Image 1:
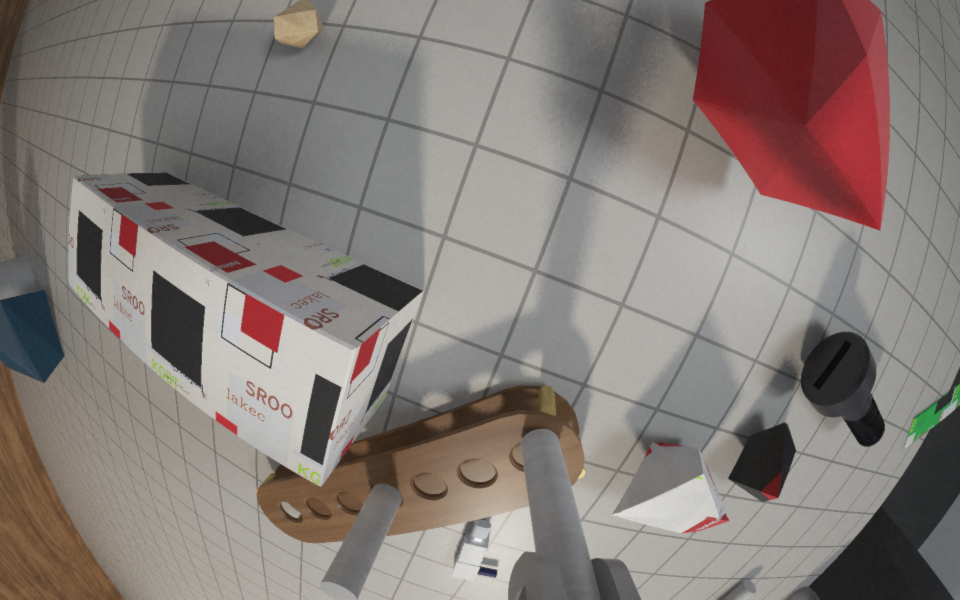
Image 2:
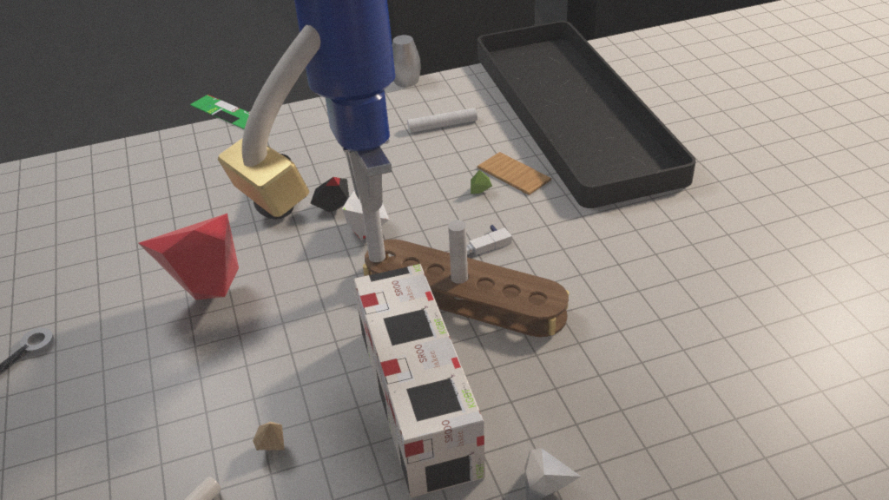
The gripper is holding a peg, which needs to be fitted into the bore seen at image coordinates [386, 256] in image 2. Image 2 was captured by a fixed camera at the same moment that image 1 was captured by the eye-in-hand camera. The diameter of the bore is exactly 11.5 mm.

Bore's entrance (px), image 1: [530, 457]
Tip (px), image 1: [539, 443]
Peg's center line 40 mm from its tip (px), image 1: [562, 557]
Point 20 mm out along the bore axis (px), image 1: [529, 502]
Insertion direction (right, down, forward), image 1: [0.13, -0.23, 0.96]
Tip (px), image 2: [377, 257]
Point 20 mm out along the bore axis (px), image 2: [383, 234]
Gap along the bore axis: 1.2 mm
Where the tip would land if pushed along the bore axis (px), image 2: [377, 258]
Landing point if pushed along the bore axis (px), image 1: [539, 441]
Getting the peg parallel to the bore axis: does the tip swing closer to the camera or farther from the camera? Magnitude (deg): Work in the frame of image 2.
Farther, 8 degrees
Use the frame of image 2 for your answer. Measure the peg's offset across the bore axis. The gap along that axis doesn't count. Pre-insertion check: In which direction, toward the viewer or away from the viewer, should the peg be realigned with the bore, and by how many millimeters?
Away from the viewer, 1.2 mm
